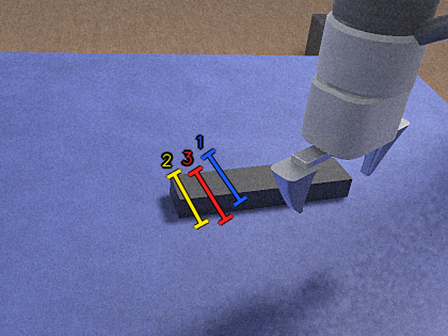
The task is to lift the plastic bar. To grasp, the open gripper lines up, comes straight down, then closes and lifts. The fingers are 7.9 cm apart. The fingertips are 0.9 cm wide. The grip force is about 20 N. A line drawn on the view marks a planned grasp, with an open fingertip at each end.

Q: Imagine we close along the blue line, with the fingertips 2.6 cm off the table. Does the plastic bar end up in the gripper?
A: No
